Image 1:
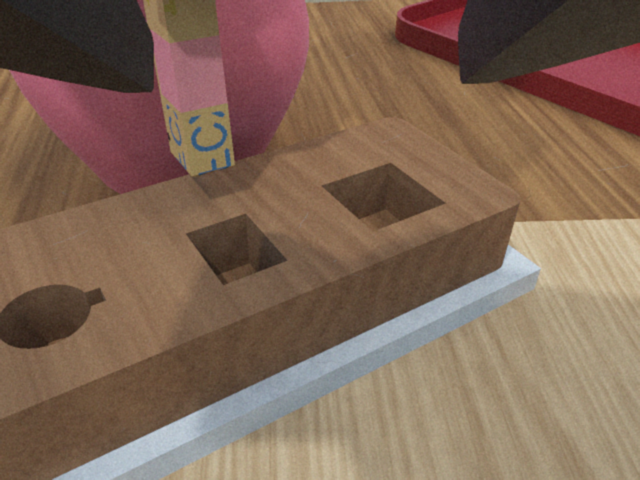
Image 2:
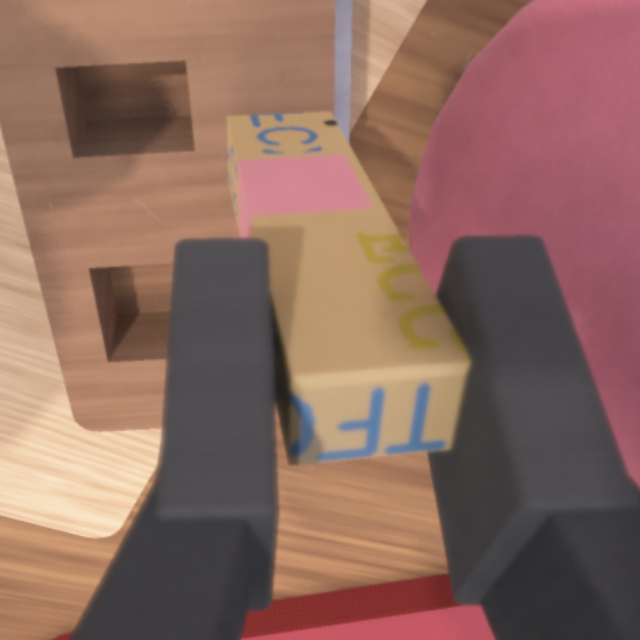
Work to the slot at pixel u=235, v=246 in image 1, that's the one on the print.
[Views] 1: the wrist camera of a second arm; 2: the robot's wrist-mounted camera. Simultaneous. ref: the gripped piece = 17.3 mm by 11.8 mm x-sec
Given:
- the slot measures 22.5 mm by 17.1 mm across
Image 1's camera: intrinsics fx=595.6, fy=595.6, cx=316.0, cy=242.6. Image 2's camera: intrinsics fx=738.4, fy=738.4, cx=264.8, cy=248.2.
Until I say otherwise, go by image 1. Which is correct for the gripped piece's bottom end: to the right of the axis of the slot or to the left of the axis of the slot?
left
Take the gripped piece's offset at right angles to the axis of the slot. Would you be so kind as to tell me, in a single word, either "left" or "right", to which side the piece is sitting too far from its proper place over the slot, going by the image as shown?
left
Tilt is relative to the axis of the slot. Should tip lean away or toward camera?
away
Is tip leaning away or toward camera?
toward
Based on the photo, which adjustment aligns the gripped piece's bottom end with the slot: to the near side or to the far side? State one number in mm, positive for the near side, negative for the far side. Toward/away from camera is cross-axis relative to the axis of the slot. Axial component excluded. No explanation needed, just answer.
+26
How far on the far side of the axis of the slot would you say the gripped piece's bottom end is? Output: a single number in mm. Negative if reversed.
+26
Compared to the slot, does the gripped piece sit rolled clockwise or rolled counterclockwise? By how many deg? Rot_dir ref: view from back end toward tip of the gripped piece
clockwise, 2.9°
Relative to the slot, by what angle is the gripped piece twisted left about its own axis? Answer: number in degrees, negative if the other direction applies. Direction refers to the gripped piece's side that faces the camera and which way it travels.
+2.9
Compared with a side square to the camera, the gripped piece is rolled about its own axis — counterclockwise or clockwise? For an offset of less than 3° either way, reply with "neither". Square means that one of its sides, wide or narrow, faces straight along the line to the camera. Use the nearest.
counterclockwise
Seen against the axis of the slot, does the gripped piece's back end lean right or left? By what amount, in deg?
left, 1.7°
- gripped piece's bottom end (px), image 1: [202, 161]
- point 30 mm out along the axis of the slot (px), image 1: [225, 138]
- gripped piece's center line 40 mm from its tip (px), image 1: [178, 4]
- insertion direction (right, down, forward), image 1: [-0.02, 0.78, 0.62]
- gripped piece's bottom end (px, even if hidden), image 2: [277, 144]
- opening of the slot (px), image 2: [127, 110]
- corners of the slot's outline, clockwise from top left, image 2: [54, 67], [185, 60], [195, 151], [72, 157]
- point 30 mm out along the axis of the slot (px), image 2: [103, 189]
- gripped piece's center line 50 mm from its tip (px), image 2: [345, 326]
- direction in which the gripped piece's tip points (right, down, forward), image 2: [-0.14, -0.53, 0.84]
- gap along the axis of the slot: 10 mm
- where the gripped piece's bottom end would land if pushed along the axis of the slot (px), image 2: [274, 122]
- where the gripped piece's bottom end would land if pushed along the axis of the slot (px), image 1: [206, 191]
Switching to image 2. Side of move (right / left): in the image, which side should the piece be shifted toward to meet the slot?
Left
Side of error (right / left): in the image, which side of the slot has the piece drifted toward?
Right
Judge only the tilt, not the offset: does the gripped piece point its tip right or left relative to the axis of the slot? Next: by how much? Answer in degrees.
left, 5.6°
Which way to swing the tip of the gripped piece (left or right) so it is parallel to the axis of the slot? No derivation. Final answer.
right
